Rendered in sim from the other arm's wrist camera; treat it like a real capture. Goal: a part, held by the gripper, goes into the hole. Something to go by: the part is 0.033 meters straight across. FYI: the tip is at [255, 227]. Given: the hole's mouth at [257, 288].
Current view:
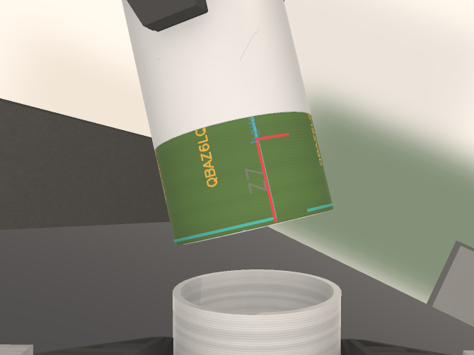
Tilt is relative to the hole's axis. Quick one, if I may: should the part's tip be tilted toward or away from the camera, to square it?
Away

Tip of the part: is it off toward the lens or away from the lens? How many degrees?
Toward the lens, 8°

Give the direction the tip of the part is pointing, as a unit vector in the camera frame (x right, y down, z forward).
[0.22, 0.97, -0.06]

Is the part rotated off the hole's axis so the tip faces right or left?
Right

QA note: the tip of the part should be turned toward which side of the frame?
Left

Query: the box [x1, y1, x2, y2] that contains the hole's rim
[180, 270, 333, 312]

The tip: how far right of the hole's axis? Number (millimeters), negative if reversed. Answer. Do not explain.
0

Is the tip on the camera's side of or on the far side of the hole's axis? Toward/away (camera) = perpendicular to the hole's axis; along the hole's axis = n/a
Camera's side

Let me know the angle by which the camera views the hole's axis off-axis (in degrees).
75°

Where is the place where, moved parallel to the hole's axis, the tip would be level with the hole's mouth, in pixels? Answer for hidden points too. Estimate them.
[255, 297]

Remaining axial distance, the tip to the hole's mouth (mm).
15 mm

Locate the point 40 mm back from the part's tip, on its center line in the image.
[212, 41]
